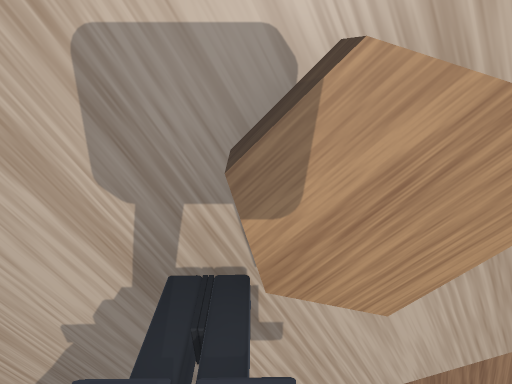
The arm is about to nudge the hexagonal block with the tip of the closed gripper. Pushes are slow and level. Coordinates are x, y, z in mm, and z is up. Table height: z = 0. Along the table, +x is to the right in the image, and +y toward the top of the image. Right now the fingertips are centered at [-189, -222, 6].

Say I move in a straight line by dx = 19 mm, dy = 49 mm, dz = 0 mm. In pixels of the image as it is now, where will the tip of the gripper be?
[263, 164]

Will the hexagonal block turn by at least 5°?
Yes.
